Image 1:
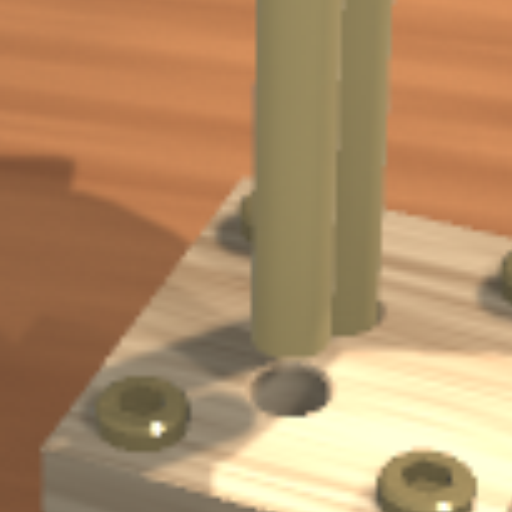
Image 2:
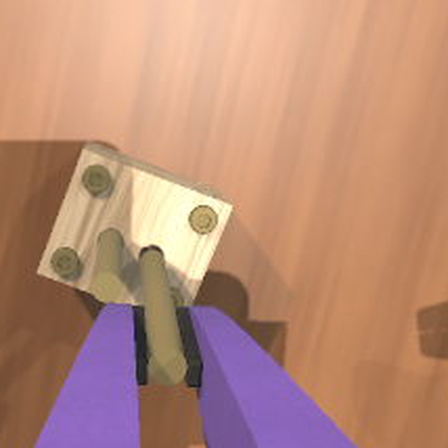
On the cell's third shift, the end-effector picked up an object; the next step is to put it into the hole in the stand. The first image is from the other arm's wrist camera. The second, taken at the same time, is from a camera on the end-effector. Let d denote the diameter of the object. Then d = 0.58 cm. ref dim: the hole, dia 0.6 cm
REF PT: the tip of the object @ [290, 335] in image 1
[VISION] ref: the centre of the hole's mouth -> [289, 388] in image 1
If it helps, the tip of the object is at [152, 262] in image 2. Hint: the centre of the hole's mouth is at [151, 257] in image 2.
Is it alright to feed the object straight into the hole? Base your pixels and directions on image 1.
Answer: Yes. It's lined up and straight, so push it straight in.
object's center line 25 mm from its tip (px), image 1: [298, 38]
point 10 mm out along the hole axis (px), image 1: [291, 278]
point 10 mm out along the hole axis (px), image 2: [153, 267]
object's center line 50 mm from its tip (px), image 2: [162, 329]
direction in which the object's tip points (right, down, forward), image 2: [0.03, -0.17, 0.99]
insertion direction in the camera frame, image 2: [0.03, -0.17, 0.99]
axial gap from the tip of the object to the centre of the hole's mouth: 5 mm
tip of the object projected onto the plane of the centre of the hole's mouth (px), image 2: [151, 257]
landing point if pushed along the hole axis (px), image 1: [289, 388]
